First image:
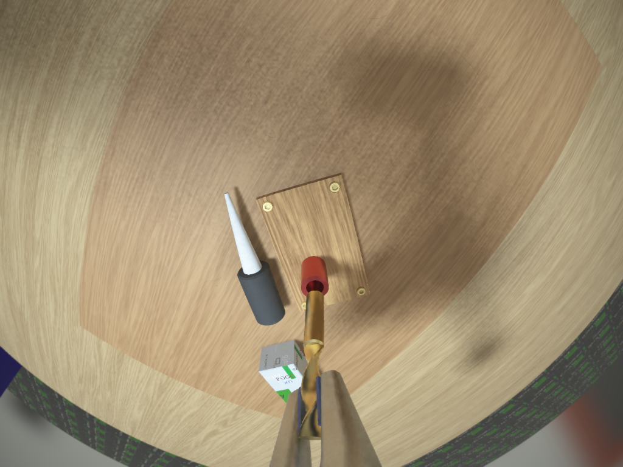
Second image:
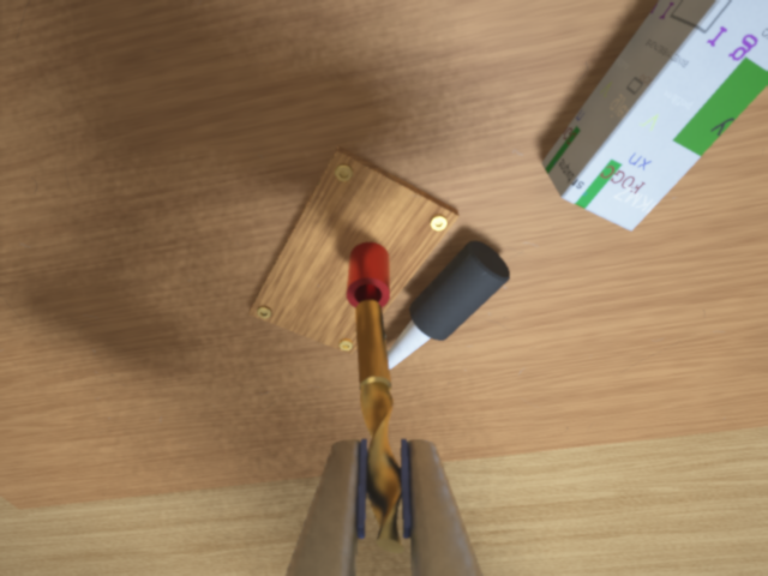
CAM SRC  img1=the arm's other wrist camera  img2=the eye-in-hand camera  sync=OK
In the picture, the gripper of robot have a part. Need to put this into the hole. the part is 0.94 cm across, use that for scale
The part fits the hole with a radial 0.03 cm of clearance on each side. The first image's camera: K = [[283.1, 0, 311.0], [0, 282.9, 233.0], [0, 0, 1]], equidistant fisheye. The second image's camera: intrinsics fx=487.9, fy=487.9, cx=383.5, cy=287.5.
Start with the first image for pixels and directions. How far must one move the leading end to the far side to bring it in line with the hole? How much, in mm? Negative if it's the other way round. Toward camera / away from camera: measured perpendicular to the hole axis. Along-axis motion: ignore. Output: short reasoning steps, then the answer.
The first image: leading end at (315, 296), hole at (315, 287)
The second image: leading end at (368, 308), hole at (368, 295)
Let g be the gap along the axis, d the offset away from the first image's camera, and s the offset to the right in the first image
s ≈ -0.2 mm
In the first image it looks 4.5 mm out along the axis: 0.59 g + 0.81 d = 4.5
In the second image it looks 4.7 mm out along the axis: 0.64 g - 0.59 d - 0.49 s = 4.7
Solving: g = 7.4 mm, d = 0.2 mm
Final answer: -0.2
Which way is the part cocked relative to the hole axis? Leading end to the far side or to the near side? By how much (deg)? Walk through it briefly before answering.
Leading end at (315, 296)
50 mm back along its center line: (313, 374)
If it were straight, that would be at (320, 370)
The difference has a component of 4.4 px to the far side
At about 1.43 px/mm, that's 4.4 / 1.43 = 3.1 mm
Its back end leans asin(3.1 / 50) = 4° that way, so its leading end points to the near side
Final answer: 4 deg to the near side
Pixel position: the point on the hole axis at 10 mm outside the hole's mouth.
(315, 298)
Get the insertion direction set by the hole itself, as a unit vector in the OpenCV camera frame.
[-0.03, -0.42, 0.91]
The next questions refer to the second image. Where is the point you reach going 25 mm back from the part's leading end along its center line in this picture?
(373, 363)
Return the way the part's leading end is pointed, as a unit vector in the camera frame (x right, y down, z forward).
[-0.09, -0.62, 0.78]
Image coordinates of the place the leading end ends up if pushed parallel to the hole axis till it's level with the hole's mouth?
(368, 295)
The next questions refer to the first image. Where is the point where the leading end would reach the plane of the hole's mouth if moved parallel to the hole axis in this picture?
(314, 288)
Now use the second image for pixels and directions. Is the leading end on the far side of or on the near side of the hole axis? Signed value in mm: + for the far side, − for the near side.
0.0
